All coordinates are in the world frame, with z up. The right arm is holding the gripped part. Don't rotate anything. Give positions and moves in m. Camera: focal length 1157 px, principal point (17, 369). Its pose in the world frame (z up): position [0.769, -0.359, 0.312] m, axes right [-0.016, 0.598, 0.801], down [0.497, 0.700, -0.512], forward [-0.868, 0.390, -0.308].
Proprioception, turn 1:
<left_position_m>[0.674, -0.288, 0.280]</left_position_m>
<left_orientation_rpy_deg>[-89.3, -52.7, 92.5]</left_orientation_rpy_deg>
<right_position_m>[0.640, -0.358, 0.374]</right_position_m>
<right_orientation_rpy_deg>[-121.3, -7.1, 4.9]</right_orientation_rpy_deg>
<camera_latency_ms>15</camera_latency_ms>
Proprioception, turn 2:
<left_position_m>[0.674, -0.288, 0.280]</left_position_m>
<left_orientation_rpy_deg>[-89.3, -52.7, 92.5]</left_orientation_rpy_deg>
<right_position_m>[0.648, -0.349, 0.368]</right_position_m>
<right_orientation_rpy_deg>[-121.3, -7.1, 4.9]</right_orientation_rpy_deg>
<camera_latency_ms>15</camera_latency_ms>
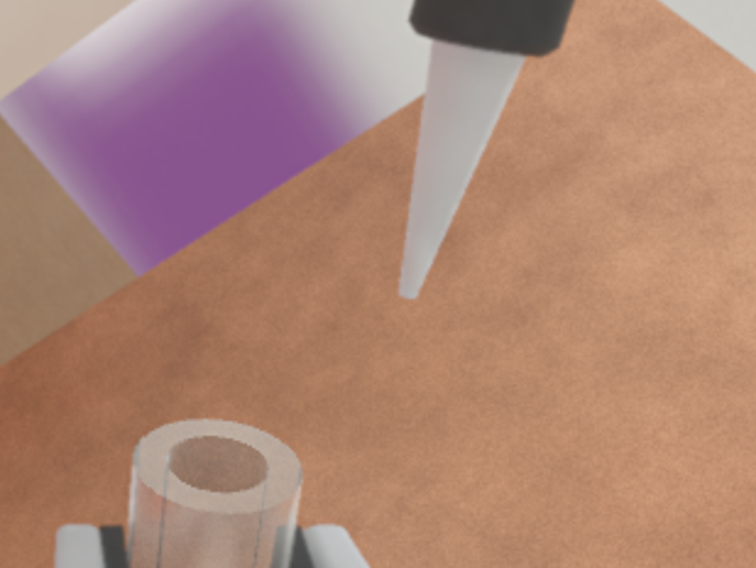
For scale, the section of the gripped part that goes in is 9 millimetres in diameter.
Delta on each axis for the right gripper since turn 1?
[0.008, 0.009, -0.006]

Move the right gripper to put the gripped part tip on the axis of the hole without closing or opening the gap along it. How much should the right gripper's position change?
[0.022, -0.014, -0.018]
